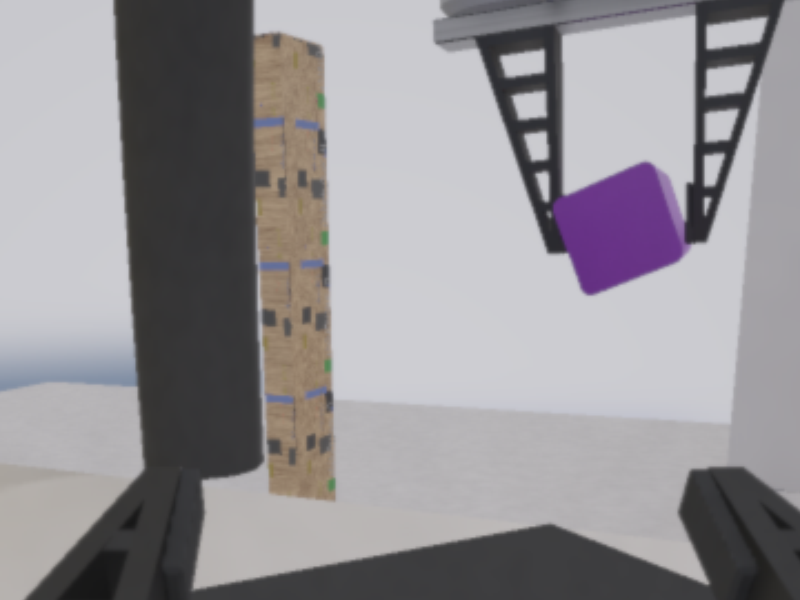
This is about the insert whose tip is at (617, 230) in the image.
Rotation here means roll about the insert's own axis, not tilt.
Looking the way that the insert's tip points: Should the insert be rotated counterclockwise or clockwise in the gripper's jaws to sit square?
Counterclockwise

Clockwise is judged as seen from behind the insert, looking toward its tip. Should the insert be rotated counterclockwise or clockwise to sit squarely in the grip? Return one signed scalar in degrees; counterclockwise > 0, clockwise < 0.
18
